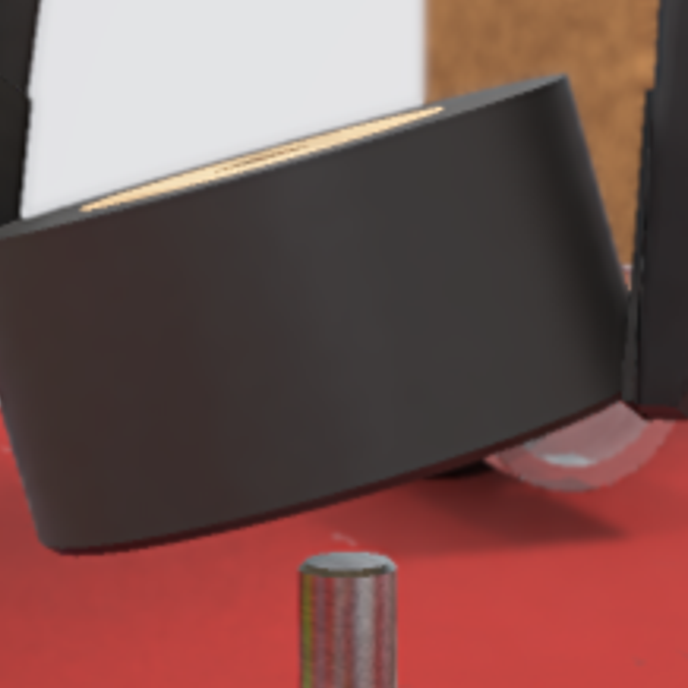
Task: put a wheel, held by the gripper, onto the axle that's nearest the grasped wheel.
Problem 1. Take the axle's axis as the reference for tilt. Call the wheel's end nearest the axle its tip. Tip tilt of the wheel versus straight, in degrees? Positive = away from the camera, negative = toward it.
-4°

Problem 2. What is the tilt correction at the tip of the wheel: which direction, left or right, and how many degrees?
Left, 16°

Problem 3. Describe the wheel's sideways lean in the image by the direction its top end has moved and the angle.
Left, 16°
